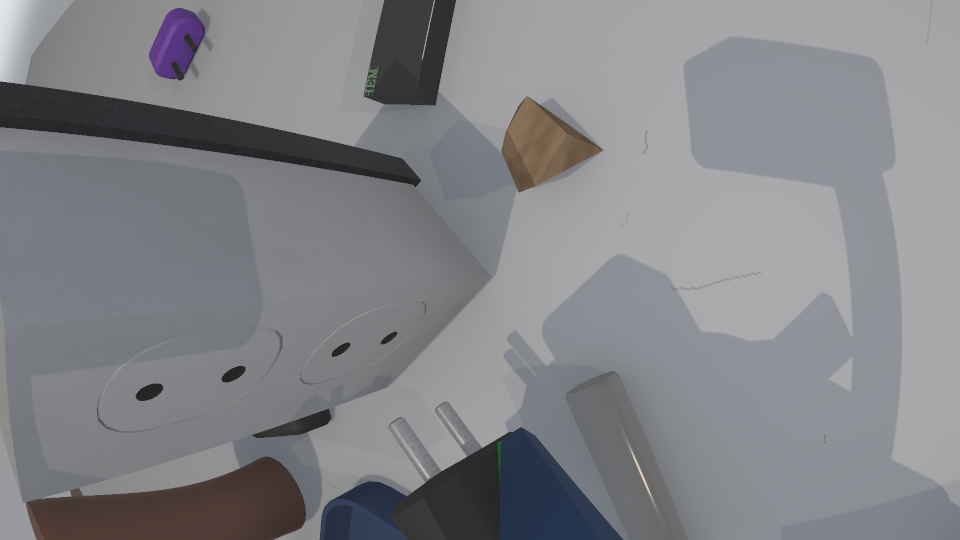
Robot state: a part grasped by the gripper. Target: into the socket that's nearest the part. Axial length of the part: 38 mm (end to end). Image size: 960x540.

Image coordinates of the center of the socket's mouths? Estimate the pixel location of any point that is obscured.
(366, 343)
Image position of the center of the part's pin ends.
(419, 412)
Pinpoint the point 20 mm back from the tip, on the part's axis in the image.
(467, 480)
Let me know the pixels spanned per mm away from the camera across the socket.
1.2
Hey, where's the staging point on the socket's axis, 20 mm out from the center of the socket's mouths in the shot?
(411, 405)
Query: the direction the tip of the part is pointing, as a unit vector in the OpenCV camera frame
[-0.59, -0.73, 0.35]
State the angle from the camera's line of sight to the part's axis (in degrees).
79
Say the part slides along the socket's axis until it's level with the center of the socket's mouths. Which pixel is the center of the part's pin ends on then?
(365, 339)
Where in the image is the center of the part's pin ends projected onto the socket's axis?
(418, 415)
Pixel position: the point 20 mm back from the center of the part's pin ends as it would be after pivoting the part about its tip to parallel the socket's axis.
(470, 478)
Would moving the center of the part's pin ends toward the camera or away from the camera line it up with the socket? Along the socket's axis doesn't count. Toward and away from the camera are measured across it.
away
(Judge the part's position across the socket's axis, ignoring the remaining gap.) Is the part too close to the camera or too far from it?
Too close
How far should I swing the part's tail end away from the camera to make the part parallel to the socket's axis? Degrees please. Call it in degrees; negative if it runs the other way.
2
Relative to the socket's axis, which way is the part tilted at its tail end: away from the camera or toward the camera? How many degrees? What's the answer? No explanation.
2° toward
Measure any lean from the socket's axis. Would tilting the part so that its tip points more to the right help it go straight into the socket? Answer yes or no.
no
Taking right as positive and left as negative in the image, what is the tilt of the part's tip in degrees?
2°
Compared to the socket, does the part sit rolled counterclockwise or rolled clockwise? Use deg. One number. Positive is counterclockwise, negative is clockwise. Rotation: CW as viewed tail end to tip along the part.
-3
